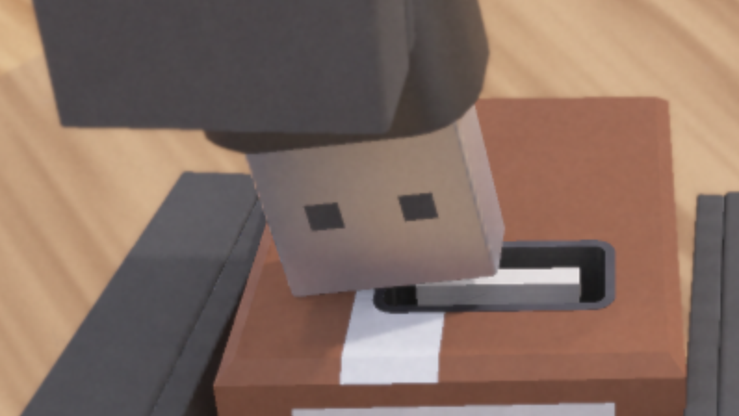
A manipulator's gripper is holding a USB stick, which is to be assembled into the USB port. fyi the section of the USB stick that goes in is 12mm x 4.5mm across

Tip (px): (400, 263)
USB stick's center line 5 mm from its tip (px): (381, 196)
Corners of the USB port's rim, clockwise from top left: (393, 249), (605, 246), (605, 303), (381, 306)
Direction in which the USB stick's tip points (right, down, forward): [0.13, 0.85, 0.51]
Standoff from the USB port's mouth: 0.11 cm
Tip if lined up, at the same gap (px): (496, 261)
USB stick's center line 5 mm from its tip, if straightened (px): (394, 193)
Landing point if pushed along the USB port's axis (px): (402, 277)

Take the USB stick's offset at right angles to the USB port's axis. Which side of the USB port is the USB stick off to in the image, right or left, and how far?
Left, 5.5 mm

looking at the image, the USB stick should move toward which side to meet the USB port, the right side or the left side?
the right side

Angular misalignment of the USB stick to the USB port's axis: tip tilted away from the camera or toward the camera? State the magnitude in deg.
Away, 1 degree

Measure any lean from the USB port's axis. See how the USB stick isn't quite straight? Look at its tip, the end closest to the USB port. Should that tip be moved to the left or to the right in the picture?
Left

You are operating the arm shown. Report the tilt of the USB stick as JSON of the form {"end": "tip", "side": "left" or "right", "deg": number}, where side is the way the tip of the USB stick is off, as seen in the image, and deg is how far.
{"end": "tip", "side": "right", "deg": 9}

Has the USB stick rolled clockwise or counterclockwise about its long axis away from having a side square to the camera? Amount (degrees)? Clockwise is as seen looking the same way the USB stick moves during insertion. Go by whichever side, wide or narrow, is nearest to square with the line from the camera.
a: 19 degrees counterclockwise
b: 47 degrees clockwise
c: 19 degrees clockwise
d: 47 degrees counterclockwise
c
